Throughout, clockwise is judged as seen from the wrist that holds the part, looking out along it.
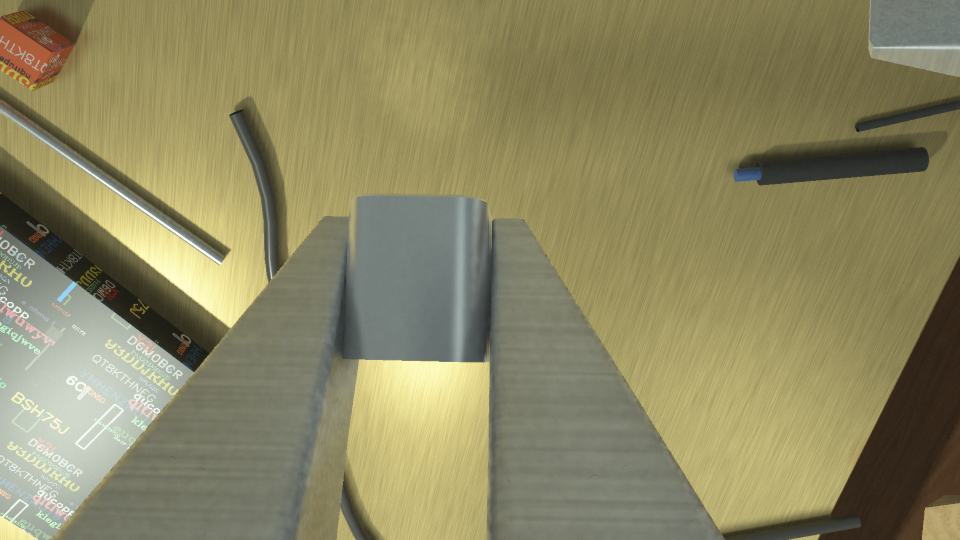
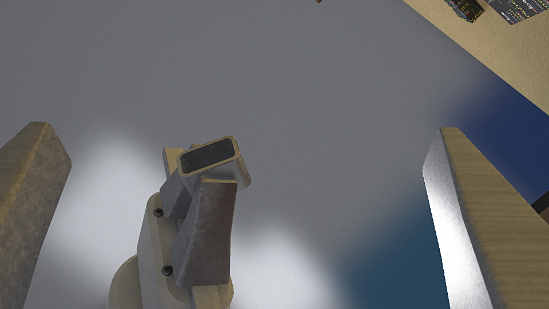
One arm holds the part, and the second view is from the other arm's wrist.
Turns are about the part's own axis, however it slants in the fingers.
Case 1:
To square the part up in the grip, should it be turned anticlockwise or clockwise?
clockwise
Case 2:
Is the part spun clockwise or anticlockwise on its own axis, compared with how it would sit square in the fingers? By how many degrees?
2° anticlockwise
